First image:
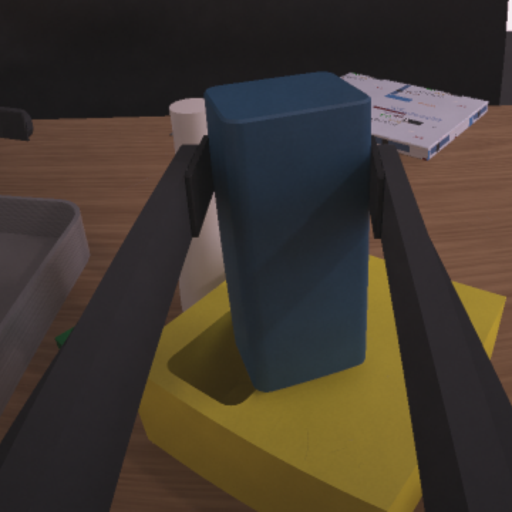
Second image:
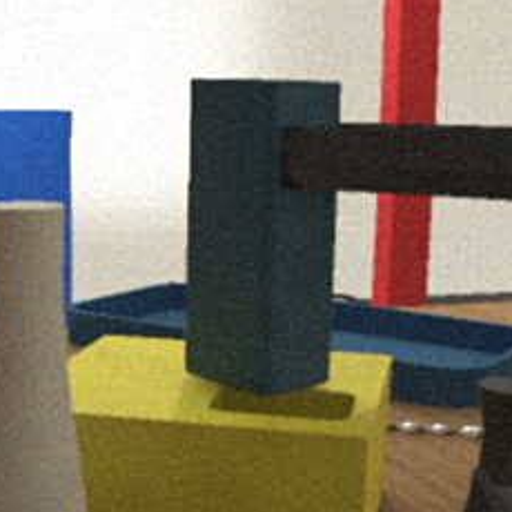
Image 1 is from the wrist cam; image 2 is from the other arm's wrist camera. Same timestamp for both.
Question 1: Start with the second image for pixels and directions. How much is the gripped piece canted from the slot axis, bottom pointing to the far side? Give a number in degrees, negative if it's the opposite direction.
1
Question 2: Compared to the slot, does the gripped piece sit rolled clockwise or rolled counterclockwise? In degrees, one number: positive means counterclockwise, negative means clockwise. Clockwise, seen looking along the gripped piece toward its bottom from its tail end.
-35
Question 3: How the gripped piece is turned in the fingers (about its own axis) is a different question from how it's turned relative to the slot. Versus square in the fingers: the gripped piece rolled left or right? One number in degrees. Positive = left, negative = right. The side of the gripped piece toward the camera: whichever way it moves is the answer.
-22
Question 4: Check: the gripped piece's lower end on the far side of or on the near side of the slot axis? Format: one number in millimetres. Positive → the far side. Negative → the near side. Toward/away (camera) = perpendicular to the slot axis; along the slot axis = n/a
16.5
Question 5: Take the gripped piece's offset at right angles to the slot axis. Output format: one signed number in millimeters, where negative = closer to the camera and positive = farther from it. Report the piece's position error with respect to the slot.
16.5
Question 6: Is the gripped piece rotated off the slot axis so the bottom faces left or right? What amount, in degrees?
0°
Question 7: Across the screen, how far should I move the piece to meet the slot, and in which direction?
7.1 mm to the right
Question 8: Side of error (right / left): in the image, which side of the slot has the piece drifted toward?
Left
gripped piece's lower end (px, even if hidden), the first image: (299, 350)
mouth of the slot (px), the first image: (234, 353)
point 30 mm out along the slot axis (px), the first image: (224, 270)
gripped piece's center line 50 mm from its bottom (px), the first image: (289, 194)
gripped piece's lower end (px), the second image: (256, 376)
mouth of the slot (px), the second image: (284, 401)
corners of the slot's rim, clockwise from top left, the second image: (227, 383), (358, 393), (348, 422), (204, 410)
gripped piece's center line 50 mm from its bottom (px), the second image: (262, 178)
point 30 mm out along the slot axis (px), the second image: (289, 277)
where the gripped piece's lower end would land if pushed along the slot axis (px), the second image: (256, 383)
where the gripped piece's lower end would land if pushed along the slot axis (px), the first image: (299, 354)
